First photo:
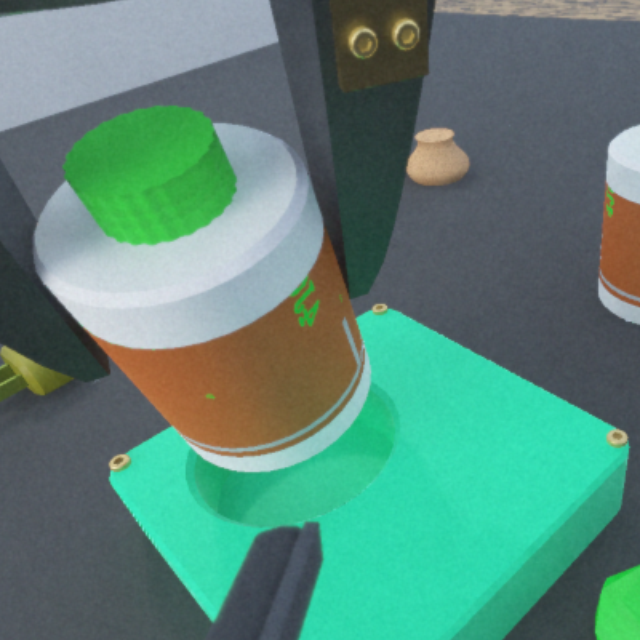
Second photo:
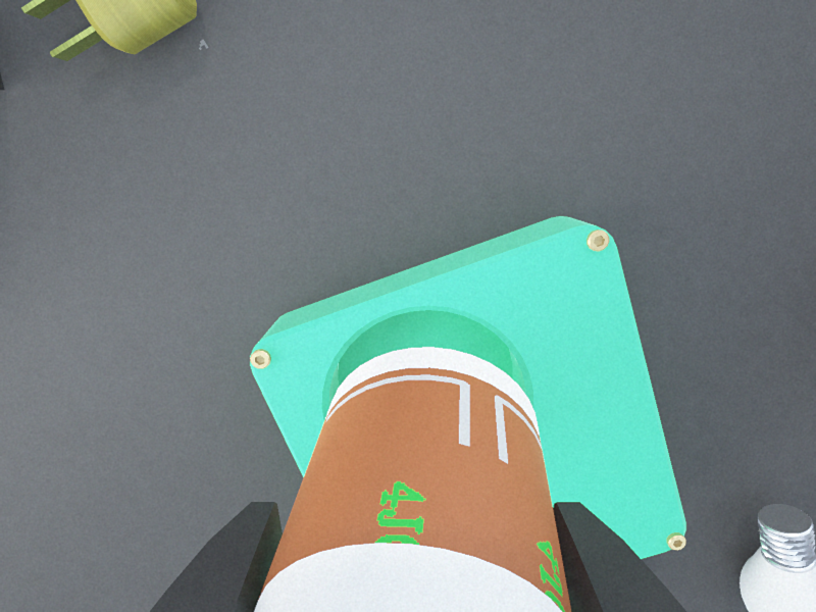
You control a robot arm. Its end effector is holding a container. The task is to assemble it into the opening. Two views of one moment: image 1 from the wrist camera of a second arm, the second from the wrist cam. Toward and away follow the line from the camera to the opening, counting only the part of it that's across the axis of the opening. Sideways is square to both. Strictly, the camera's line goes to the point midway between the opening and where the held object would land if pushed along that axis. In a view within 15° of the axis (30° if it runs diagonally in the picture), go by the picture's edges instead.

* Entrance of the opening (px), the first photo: [294, 438]
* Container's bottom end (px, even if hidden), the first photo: [277, 388]
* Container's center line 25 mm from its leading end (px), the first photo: [247, 336]
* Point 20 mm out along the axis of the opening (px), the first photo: [277, 392]
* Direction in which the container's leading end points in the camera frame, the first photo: [0.08, 0.58, 0.81]
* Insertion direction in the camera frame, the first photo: [0.08, 0.76, 0.65]
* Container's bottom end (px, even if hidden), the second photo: [431, 429]
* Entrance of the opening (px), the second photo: [427, 407]
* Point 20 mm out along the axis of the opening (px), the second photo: [430, 440]
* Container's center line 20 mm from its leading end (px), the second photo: [426, 485]
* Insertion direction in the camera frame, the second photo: [0.00, -0.27, 0.96]
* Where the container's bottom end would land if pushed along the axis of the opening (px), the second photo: [428, 398]
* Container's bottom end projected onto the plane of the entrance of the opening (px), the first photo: [293, 432]
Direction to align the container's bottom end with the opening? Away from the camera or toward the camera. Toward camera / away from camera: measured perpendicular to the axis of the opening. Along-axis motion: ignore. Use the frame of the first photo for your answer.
Toward
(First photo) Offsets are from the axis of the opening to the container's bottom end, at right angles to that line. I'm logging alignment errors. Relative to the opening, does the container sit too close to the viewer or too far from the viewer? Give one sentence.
It sits too far from the viewer.
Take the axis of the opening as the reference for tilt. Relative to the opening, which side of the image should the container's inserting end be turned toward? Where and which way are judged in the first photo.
Left
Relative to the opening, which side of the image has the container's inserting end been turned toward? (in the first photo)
Right
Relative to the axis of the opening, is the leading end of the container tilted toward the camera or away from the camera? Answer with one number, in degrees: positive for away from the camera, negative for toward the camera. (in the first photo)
13
